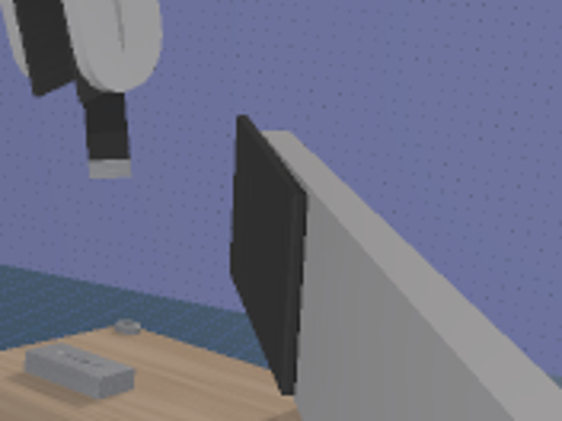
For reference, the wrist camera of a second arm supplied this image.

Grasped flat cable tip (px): (110, 178)
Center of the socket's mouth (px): (79, 359)
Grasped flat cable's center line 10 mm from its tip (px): (106, 132)
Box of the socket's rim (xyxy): [58, 351, 102, 367]
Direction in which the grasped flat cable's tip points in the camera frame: [0.09, 0.99, 0.08]
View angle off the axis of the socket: 73 degrees
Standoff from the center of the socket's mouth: 42.1 mm
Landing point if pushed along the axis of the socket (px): (93, 361)
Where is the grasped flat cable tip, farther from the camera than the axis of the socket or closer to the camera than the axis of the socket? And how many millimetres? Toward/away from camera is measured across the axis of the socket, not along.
Hard to tell from this view: somewhere between 7.0 mm closer and 4.0 mm farther. I'd look again from closer, or from another side.
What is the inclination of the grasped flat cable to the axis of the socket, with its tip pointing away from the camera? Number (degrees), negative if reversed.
-5
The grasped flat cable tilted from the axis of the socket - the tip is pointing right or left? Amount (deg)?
10 degrees right
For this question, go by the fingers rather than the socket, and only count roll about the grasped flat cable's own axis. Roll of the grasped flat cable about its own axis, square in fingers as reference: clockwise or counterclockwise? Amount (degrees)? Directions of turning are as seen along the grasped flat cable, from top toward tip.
Can't tell exactly from this view: somewhere between 9 degrees clockwise and 20 degrees counterclockwise. I'd look again from closer, or from another side.
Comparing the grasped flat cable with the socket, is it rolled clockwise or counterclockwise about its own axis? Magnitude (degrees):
Unclear from this view: somewhere between 19 degrees clockwise and 11 degrees counterclockwise. I'd look again from closer, or from another side.
